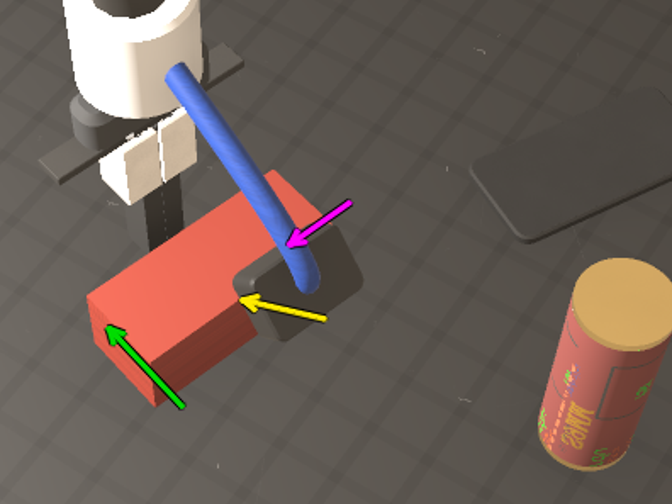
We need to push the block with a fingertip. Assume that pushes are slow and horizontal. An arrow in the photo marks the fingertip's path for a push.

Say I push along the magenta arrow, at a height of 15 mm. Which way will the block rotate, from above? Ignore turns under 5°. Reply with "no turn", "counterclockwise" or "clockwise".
no turn
